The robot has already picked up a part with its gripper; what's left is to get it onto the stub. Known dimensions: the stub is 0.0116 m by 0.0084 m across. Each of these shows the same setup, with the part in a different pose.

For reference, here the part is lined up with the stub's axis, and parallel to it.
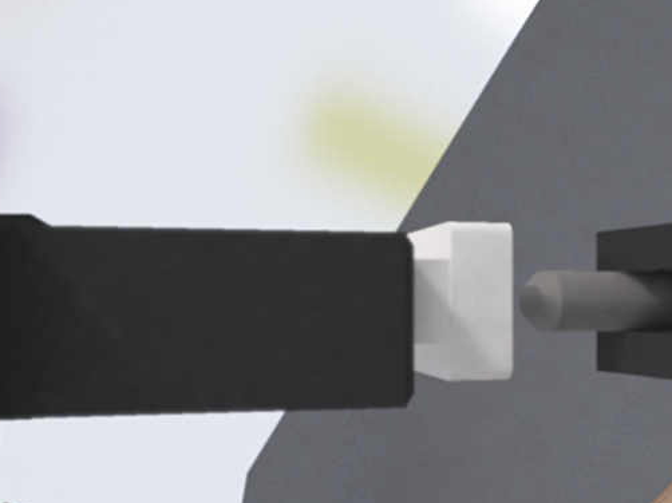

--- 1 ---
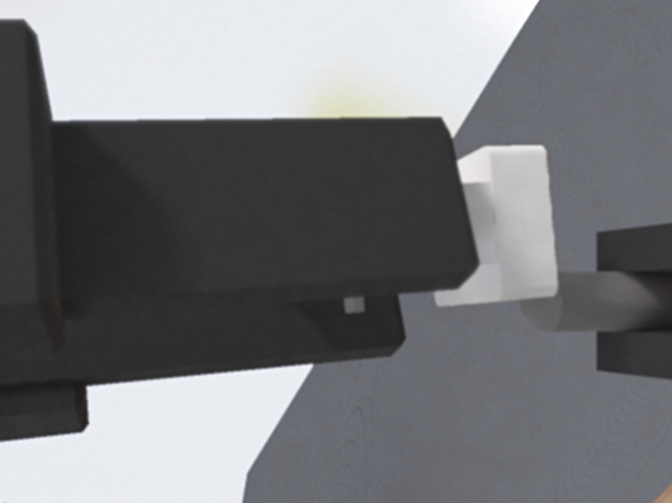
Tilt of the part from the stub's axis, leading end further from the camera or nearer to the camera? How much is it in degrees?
4° further
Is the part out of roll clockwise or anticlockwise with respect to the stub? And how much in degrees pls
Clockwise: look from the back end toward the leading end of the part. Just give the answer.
2° anticlockwise
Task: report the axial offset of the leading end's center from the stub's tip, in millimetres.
1.8

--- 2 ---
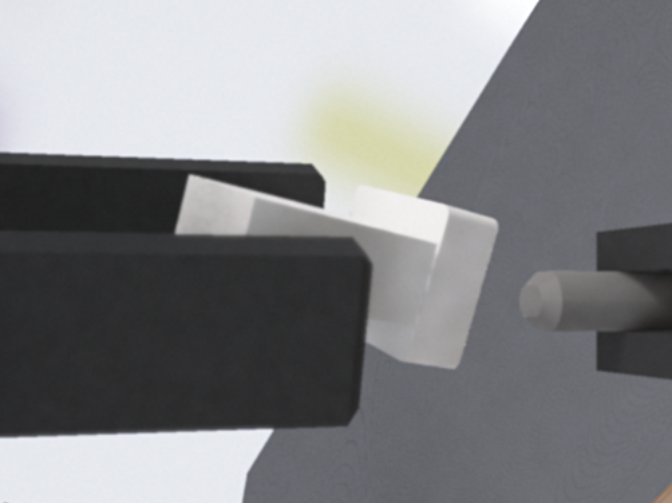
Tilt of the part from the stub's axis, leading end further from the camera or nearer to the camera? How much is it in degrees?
20° further
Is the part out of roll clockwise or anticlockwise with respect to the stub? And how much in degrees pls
12° clockwise
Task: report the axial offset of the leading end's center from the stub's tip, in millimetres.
14.6

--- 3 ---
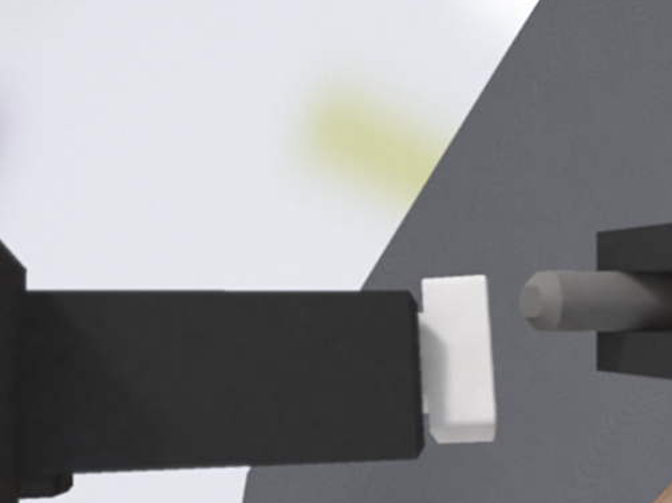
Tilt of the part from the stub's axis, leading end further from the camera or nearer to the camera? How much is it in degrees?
20° nearer
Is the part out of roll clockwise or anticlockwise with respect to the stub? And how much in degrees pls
14° anticlockwise
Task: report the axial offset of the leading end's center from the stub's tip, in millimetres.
6.2

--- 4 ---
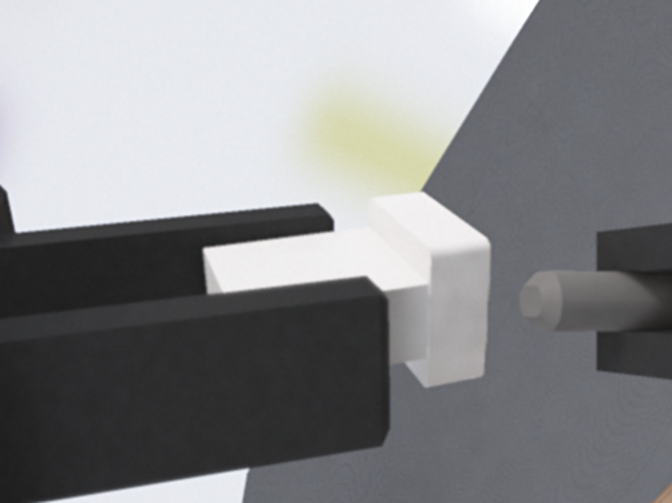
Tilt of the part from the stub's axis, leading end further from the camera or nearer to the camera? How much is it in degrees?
5° further
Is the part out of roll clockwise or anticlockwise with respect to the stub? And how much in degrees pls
24° clockwise
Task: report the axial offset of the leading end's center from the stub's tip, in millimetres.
10.9

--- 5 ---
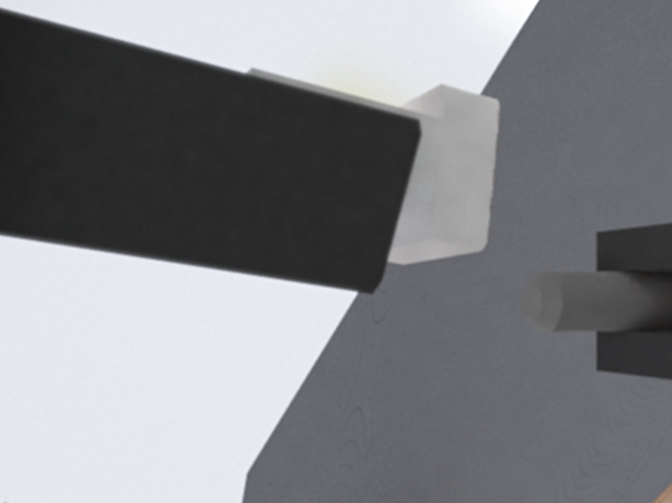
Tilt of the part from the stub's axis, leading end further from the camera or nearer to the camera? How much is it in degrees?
12° further
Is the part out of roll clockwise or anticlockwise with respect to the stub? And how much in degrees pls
3° anticlockwise
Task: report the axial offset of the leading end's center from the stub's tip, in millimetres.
12.0

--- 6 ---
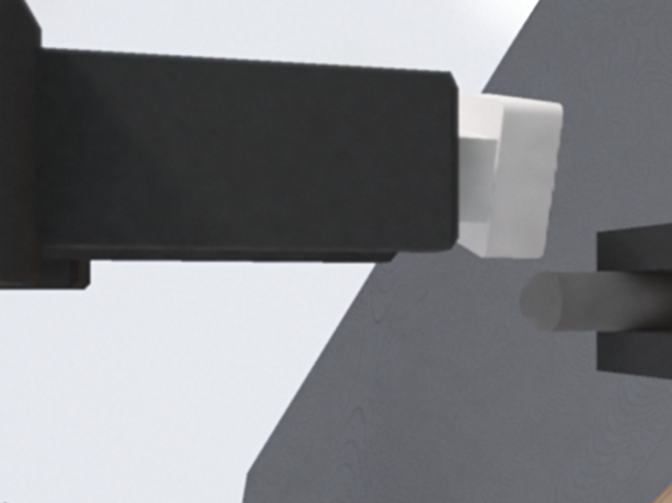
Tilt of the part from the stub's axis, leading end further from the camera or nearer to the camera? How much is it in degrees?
3° further
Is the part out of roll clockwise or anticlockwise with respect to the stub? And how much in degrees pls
17° clockwise
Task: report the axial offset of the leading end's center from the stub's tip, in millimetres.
2.3

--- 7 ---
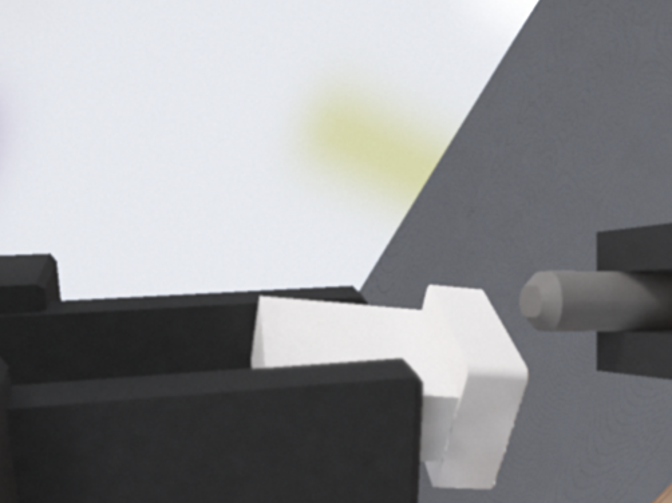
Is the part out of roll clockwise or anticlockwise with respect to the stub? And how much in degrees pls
29° clockwise
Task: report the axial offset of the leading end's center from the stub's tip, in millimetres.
5.5
